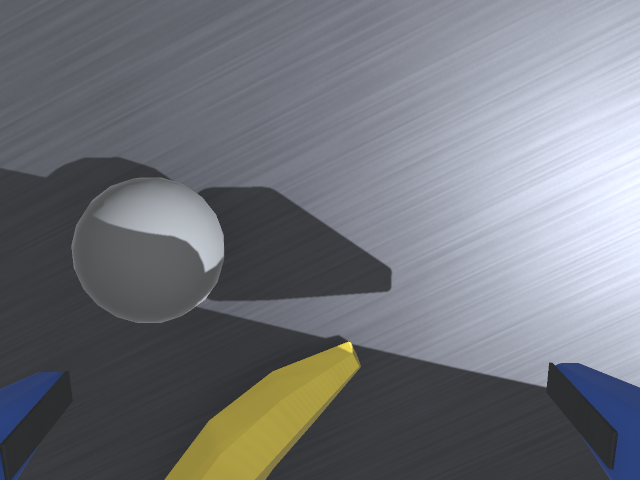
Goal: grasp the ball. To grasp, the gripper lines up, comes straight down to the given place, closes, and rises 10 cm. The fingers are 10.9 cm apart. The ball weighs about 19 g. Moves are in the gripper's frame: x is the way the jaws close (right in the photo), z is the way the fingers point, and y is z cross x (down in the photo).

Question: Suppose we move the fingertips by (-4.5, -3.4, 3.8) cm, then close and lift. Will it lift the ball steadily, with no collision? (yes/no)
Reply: yes

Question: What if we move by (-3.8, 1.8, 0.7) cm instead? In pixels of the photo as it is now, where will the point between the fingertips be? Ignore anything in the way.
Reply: (157, 438)

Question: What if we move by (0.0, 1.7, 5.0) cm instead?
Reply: (310, 355)

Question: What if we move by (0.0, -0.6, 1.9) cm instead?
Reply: (310, 324)

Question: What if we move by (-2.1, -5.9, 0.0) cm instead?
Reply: (204, 121)

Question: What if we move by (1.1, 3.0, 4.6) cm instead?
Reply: (345, 395)

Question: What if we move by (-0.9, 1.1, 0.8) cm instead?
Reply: (276, 407)
